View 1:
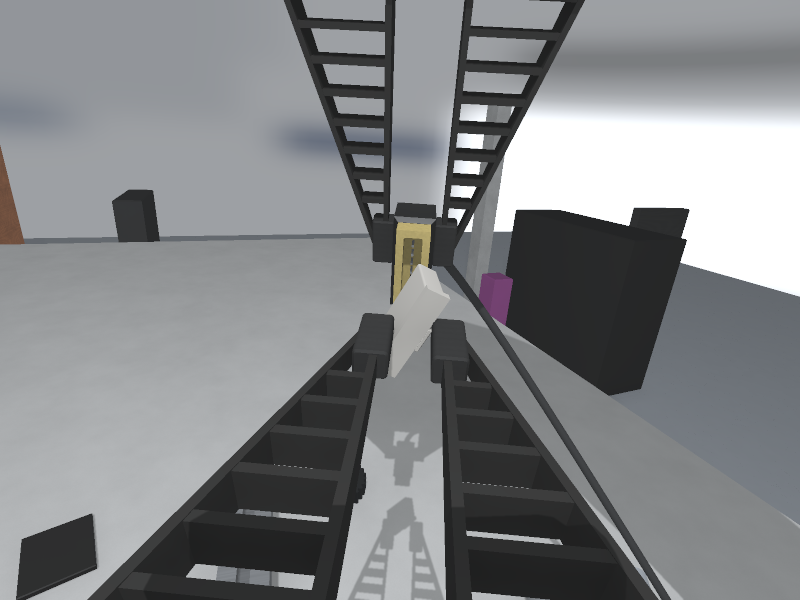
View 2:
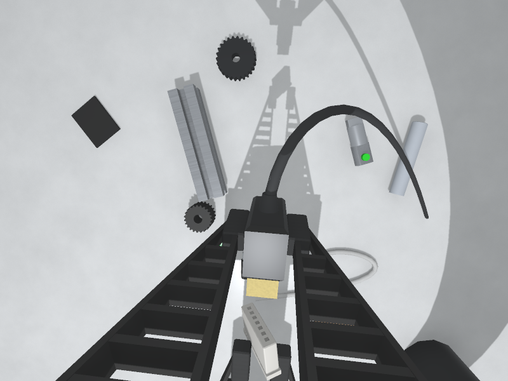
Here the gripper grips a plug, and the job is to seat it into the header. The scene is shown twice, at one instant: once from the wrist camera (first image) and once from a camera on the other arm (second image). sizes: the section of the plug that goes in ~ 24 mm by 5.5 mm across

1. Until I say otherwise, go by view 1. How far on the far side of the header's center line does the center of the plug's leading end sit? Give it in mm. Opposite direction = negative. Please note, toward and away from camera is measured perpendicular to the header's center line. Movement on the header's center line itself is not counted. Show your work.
View 1: leading end at [404, 303], header at [410, 274]
View 2: leading end at [257, 322], header at [263, 272]
Let g be the gap along the axis, d the offset away from view 1's camera, and s the offset to the right in view 1
s ≈ -0.9 mm
In view 1 it looks 7.7 mm out along the axis: 0.42 g + 0.91 d + 0.01 s = 7.7
In view 2 it looks 19.6 mm out along the axis: 0.83 g - 0.56 d - 0.03 s = 19.6
Solving: g = 22.3 mm, d = -1.8 mm
Answer: -1.8
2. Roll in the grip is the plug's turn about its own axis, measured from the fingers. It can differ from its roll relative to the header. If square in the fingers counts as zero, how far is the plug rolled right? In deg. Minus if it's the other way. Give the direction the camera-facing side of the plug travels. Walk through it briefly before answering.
Across its leading end, its midline runs from [395, 299] to [413, 307]
Square in the fingers, that would run from [393, 303] to [414, 303]
So it's rolled about 27° right
Answer: 27
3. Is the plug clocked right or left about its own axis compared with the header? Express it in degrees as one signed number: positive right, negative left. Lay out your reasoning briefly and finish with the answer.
Across its leading end, its midline runs from [395, 299] to [413, 307]
Matched to the header, that would run from [393, 303] to [414, 303]
So it's rolled about 27° right
Answer: 27
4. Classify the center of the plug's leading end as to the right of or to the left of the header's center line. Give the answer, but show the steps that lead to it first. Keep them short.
Leading end at [404, 303], header at [410, 274]
Gap along the axis ≈ 22.3 mm
Pushed straight in, it lands at [408, 268]
Its miss has a component of 2.9 px left
Scale that way ≈ 3.19 px/mm
Offset = 2.9 / 3.19 = 0.9 mm
Answer: Left
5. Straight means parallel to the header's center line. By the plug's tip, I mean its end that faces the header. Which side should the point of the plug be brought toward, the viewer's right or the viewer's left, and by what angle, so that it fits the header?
The viewer's right, 9°
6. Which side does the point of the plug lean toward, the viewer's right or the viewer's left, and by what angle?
The viewer's left, 9°
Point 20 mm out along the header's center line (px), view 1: [407, 305]
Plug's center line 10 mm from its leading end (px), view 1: [408, 324]
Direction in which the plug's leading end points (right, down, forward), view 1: [-0.09, -0.51, 0.86]
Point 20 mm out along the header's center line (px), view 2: [260, 314]
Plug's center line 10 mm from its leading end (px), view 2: [259, 341]
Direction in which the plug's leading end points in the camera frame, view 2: [-0.10, -0.94, -0.31]
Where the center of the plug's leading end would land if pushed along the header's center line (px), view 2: [260, 275]
